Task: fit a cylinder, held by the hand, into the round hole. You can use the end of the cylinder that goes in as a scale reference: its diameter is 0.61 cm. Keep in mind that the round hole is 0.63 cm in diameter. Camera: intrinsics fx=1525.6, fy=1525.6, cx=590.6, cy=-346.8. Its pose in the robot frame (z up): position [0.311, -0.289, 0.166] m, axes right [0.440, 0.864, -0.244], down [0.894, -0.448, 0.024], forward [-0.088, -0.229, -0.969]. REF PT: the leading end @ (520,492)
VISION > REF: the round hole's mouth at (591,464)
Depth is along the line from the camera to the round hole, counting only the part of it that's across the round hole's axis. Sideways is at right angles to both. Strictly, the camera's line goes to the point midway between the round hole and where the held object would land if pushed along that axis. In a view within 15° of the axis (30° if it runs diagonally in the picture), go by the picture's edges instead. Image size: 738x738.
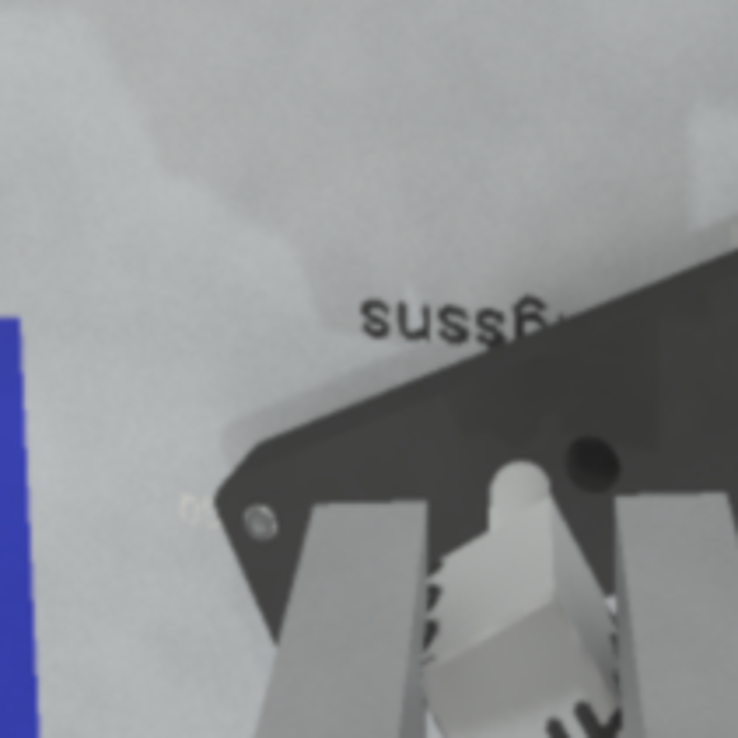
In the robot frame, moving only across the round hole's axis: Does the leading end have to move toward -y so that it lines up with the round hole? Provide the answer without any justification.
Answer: no

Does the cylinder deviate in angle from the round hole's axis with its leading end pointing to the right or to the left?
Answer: left

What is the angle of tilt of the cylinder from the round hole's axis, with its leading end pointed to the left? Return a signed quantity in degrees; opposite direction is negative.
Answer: 13

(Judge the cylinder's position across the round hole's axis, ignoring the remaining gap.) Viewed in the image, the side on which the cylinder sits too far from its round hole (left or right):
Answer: Left

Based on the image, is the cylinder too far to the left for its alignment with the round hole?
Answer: Yes

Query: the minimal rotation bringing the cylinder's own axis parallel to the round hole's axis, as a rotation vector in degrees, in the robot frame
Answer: [17, -4, 0]

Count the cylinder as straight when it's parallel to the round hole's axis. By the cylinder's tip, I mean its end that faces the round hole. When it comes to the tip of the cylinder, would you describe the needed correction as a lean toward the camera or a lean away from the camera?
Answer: Toward

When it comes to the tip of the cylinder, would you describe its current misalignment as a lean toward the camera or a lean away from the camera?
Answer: Away

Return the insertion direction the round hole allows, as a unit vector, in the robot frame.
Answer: [0.00, 0.00, -1.00]

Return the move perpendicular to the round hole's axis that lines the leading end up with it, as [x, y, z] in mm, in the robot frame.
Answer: [3.8, 3.9, 0.0]

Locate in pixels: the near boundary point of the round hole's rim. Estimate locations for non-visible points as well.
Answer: (603,440)

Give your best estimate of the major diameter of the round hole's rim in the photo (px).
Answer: 61

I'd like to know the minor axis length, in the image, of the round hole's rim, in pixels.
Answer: 52

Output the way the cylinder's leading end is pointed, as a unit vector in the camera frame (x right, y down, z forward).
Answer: [-0.05, 0.04, 1.00]

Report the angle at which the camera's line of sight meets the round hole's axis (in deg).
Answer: 32

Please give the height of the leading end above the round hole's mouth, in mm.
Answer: 9.5

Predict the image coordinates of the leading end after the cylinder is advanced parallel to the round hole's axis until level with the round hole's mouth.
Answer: (545,444)
